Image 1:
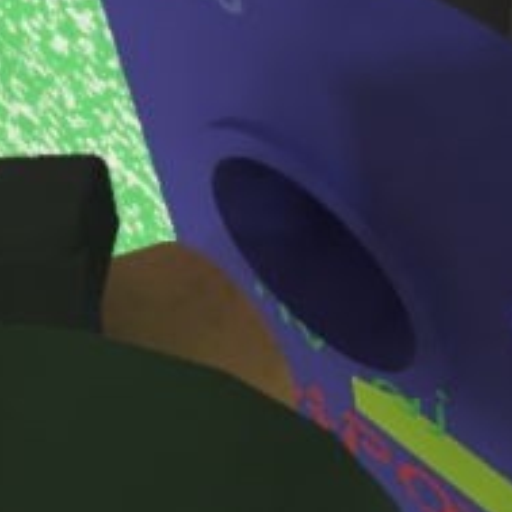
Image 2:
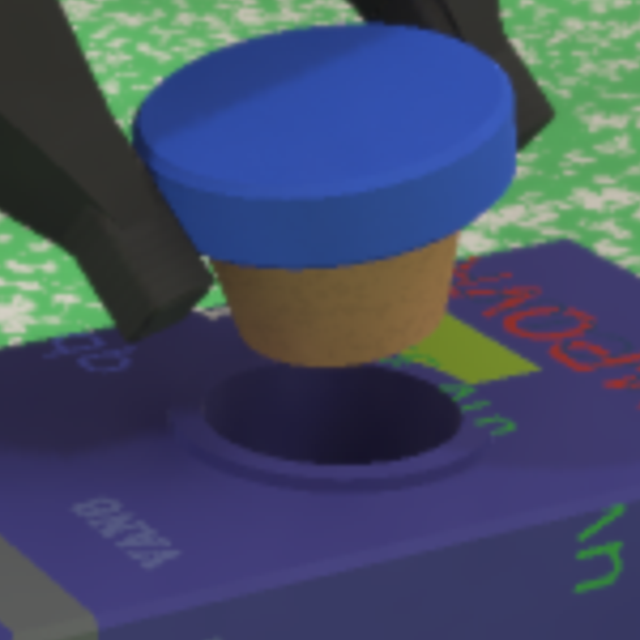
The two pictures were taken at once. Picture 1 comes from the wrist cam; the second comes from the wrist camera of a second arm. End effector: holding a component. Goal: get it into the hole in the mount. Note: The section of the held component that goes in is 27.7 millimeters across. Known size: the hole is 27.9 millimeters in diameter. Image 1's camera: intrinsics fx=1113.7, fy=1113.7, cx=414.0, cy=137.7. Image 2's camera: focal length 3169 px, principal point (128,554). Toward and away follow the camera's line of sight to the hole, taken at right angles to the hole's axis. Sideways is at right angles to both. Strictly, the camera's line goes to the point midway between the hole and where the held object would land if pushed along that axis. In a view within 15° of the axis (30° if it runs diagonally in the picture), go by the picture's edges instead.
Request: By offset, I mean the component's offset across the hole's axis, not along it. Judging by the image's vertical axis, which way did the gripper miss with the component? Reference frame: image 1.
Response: Up

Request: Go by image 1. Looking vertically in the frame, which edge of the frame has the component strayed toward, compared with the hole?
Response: The top edge

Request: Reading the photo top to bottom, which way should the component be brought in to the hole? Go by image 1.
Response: Toward the bottom

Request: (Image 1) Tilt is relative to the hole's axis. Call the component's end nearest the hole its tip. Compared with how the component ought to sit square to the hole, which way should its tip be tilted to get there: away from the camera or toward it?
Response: Toward it

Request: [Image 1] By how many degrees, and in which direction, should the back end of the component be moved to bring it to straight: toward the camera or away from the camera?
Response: 8.3°, away from the camera

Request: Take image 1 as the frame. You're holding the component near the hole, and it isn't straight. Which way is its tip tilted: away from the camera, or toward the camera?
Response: away

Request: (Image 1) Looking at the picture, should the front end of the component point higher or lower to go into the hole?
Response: higher
